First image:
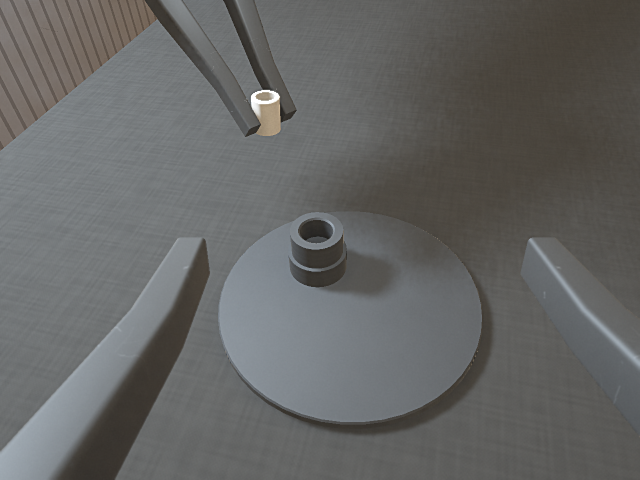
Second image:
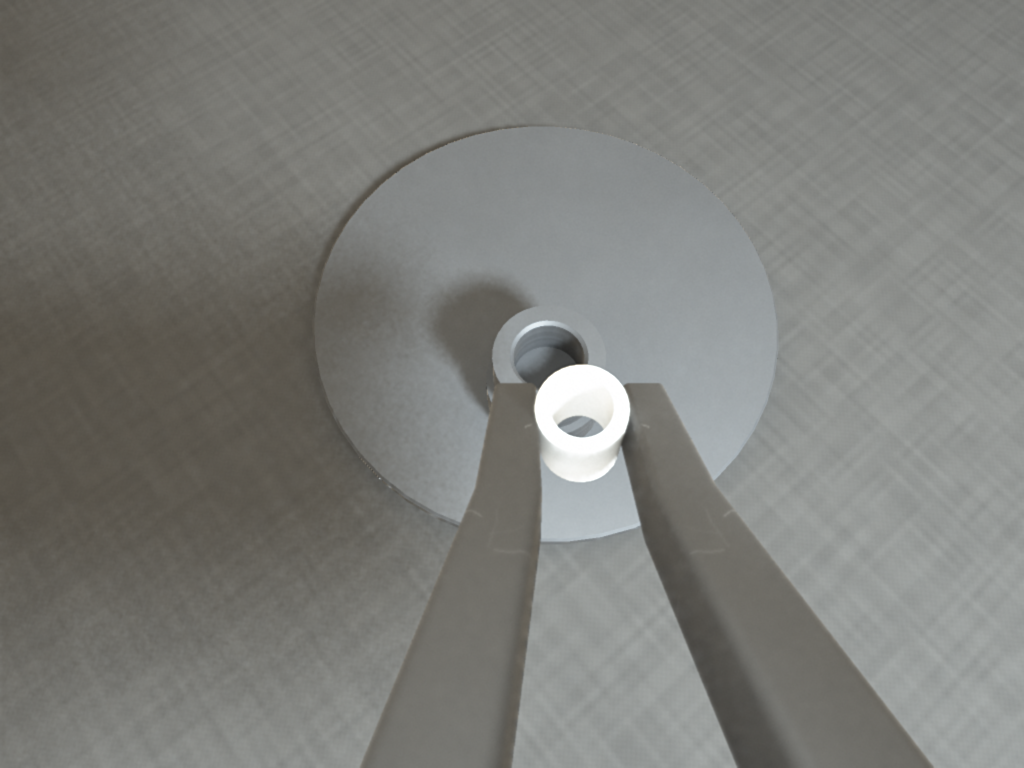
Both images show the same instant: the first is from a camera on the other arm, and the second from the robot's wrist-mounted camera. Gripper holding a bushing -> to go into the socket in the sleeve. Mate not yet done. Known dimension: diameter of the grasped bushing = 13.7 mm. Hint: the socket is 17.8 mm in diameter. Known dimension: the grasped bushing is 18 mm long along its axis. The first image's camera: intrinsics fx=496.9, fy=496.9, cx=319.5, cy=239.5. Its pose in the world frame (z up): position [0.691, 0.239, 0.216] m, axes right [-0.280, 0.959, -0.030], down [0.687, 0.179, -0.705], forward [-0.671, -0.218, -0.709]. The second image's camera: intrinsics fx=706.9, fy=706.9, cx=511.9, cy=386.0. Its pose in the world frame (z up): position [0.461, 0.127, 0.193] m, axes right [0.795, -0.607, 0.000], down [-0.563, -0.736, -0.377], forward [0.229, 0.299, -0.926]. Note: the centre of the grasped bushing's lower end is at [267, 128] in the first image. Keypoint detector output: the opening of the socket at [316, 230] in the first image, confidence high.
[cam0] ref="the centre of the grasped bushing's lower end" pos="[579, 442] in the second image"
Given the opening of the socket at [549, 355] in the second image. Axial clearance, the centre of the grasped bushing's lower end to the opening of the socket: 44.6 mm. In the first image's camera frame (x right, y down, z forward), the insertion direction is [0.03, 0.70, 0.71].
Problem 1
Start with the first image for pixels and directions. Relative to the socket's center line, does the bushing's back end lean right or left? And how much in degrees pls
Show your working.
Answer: Bottom at [267, 128]
10 mm back along its center line: [266, 110]
If it were straight, that would be at [265, 111]
The difference has a component of 1.0 px right
At about 2.04 px/mm, that's 1.0 / 2.04 = 0.5 mm
Its back end leans asin(0.5 / 10) = 3° that way, so its bottom points left
Answer: 3 degrees right
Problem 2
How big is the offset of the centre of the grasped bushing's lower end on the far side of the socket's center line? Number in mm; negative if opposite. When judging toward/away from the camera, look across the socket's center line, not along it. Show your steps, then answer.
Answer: The first image: bottom at [267, 128], socket at [316, 230]
The second image: bottom at [579, 442], socket at [549, 355]
Let g be the gap along the axis, d the offset away from the first image's camera, and s the offset to the right in the first image
s ≈ -20.8 mm
In the first image it looks 52.2 mm out along the axis: 0.72 g + 0.69 d + 0.04 s = 52.2
In the second image it looks -14.0 mm out along the axis: 0.42 g - 0.83 d + 0.37 s = -14.0
Solving: g = 44.7 mm, d = 30.2 mm
Answer: 30.2
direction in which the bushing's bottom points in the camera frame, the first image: [-0.02, 0.74, 0.68]
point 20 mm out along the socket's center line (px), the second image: [553, 318]
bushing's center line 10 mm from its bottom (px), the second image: [580, 423]
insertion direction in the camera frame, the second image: [0.00, 0.38, 0.93]
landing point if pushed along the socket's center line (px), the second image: [562, 501]
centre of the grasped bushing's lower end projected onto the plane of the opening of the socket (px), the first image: [275, 196]
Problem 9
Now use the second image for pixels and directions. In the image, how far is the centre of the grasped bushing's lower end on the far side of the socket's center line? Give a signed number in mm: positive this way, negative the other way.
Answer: -35.5
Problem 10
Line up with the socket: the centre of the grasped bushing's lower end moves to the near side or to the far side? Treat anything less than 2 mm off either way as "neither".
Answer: far side
